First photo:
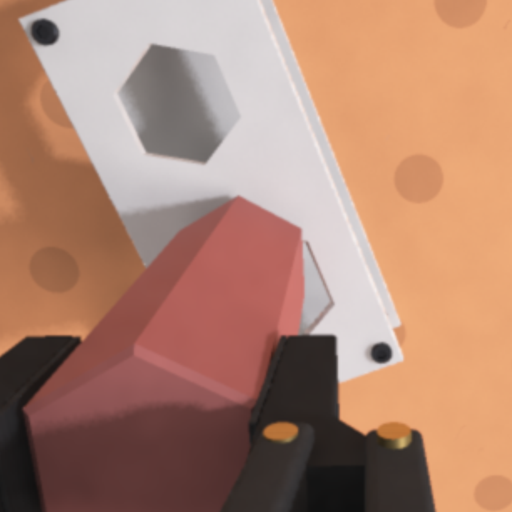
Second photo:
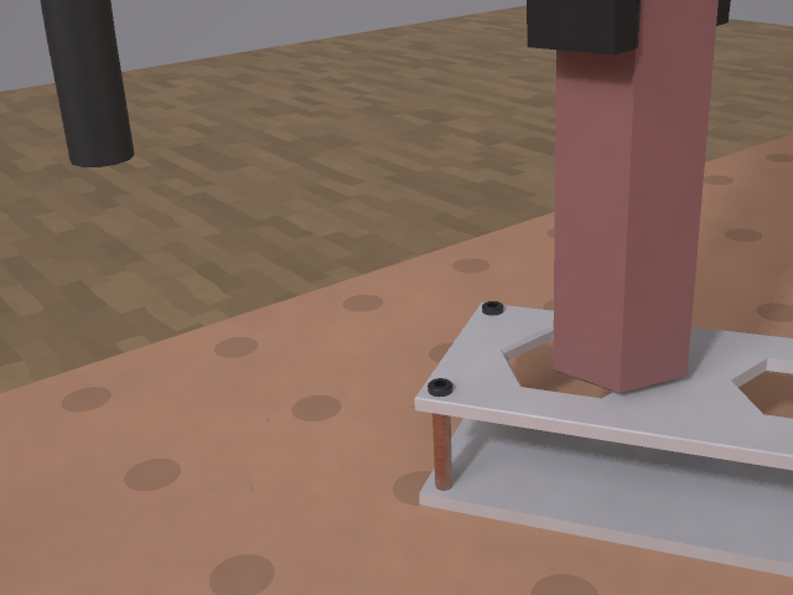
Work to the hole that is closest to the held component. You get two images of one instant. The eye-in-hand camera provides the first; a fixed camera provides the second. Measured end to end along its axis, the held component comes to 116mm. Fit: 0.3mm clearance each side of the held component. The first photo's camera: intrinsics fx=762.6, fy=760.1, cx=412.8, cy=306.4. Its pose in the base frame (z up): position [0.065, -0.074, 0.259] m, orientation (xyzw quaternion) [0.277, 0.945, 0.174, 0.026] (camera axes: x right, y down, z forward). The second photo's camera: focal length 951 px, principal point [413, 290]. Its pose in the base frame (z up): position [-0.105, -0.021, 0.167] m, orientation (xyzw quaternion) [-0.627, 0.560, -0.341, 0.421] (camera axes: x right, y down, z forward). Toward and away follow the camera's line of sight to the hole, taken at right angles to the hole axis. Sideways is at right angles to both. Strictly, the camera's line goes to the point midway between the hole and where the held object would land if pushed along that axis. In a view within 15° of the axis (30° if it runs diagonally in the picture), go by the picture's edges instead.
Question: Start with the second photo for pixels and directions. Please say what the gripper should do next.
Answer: Turn the held component 20 degrees counterclockwise, as seen from its tail end. Shift the held component 12.1 mm left and 1.1 mm away from the camera. Then push it straight in.
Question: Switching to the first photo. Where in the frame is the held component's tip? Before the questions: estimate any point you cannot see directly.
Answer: [244, 261]
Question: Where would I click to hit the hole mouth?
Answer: [264, 294]
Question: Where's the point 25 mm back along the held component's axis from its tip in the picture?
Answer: [232, 287]
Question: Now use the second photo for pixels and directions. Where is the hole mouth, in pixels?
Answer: [574, 359]
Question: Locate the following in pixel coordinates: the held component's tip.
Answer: [618, 356]
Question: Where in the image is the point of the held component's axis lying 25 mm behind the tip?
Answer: [622, 276]
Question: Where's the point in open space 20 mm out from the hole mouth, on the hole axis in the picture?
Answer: [576, 295]
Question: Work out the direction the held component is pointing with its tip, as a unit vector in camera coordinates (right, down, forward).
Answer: [0.06, 0.90, 0.44]
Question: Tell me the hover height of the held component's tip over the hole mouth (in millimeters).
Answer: 2.2
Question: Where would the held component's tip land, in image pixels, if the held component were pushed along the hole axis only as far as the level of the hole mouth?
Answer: [618, 363]
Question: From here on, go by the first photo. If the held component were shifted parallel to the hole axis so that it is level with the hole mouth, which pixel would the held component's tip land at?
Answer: [245, 259]
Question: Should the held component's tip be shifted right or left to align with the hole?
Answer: right
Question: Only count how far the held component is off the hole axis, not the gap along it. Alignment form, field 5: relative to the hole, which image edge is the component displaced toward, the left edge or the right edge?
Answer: Left edge
